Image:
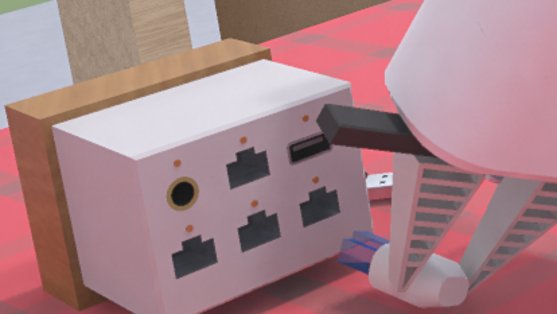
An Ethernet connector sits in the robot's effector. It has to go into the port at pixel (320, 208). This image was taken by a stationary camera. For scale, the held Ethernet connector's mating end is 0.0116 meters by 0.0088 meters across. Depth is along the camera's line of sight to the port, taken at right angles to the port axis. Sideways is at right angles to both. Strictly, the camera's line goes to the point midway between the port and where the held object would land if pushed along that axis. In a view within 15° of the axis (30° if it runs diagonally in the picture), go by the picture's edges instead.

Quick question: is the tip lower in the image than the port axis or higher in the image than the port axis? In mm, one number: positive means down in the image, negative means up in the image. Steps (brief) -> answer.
Tip at (354, 249), port at (320, 208)
Gap along the axis ≈ 15.2 mm
Pushed straight in, it lands at (325, 238)
Its miss has a component of 25.7 px down in the image
Scale that way ≈ 3.62 px/mm
Offset = 25.7 / 3.62 = 7.1 mm
Answer: 7.1
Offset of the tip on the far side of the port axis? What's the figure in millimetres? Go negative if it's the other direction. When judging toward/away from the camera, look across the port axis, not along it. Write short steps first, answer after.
Tip at (354, 249), port at (320, 208)
Gap along the axis ≈ 15.2 mm
Pushed straight in, it lands at (325, 238)
Its miss has a component of 16.5 px farther from the camera
Scale that way ≈ 2.9 px/mm
Offset = 16.5 / 2.9 = 5.7 mm
Answer: 5.7
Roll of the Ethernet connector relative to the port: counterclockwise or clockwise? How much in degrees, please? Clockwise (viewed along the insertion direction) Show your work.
Across its tip, its midline runs from (351, 265) to (358, 234)
Matched to the port, that would run from (356, 264) to (353, 235)
So it's rolled about 24° clockwise
Answer: clockwise, 24°
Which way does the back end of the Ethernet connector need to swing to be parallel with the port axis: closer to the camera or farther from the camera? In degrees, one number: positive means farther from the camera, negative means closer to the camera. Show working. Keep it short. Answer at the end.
Tip at (354, 249)
30 mm back along its center line: (430, 281)
If it were straight, that would be at (417, 275)
The difference has a component of 15.4 px farther from the camera
At about 2.92 px/mm, that's 15.4 / 2.92 = 5.3 mm
Its back end leans asin(5.3 / 30) = 10° that way, so its tip points closer to the camera
Answer: -10
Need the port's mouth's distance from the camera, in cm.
45.3 cm
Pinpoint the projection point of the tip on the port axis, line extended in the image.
(349, 219)
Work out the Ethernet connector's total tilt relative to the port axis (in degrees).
10°
